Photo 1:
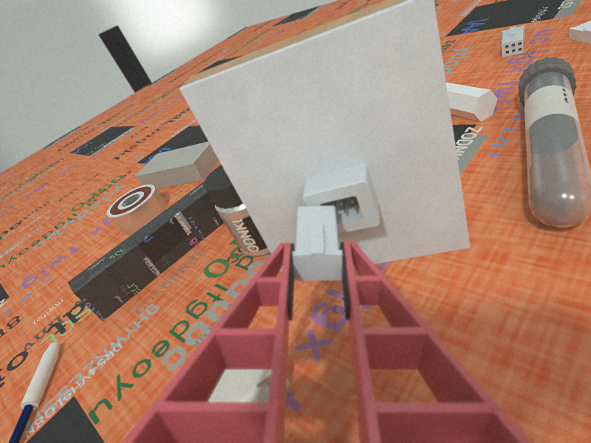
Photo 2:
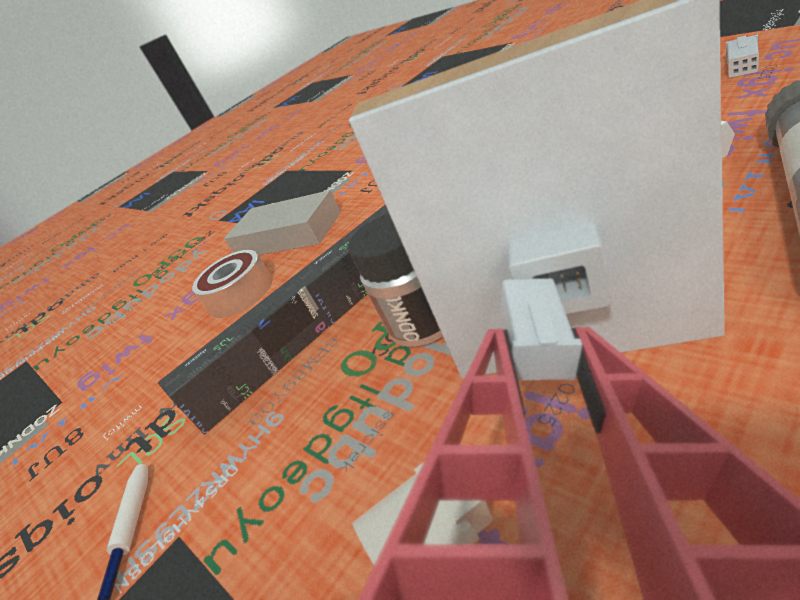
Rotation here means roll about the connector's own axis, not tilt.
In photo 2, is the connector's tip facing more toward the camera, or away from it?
Away
